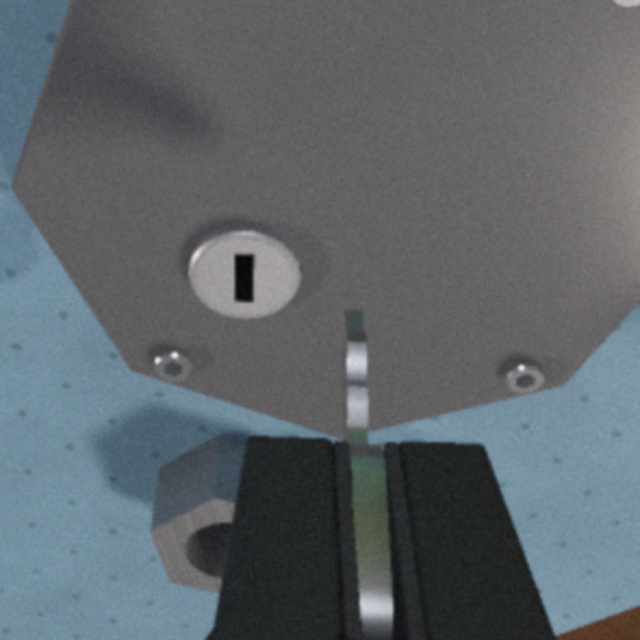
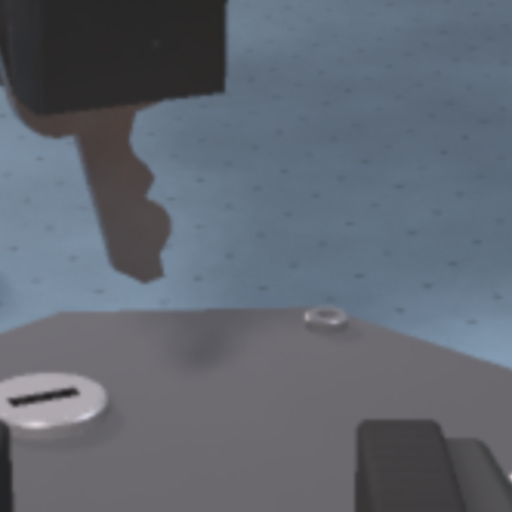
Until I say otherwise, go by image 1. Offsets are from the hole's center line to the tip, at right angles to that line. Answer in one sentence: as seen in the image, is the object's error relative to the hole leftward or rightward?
Its error is rightward.
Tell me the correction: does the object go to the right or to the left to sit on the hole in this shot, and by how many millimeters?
To the left, 14.9 millimeters
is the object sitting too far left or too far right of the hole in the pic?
too far right
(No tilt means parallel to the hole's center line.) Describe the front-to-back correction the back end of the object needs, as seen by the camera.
Leaning toward the camera
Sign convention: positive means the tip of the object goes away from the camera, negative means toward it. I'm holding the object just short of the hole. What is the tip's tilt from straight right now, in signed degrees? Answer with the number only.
-12
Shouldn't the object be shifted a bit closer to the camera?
No
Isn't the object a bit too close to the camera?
Yes
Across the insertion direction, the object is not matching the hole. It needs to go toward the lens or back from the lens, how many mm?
Back from the lens, 9.7 mm.
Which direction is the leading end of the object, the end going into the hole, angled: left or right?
right
